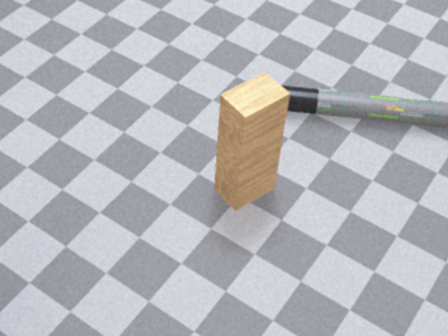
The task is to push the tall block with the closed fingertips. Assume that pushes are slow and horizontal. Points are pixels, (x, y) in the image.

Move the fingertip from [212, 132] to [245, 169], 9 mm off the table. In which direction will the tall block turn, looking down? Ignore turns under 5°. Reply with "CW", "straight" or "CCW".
CW
